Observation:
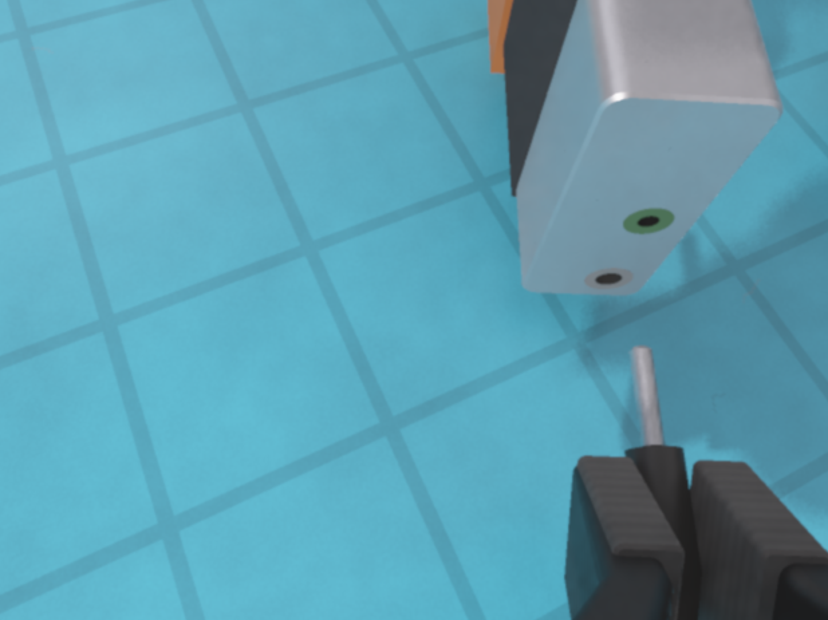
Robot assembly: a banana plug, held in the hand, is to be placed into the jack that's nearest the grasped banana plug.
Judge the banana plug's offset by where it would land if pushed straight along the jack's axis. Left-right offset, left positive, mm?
4.9 mm

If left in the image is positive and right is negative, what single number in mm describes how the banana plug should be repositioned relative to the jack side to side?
-4.9 mm

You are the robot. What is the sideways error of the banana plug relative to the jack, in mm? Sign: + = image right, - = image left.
-4.9 mm

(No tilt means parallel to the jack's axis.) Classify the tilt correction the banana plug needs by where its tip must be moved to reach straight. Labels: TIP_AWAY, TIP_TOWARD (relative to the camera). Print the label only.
TIP_AWAY

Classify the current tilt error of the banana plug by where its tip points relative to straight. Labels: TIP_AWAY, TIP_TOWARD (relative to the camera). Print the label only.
TIP_TOWARD

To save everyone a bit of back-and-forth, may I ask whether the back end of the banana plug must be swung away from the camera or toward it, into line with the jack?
Toward
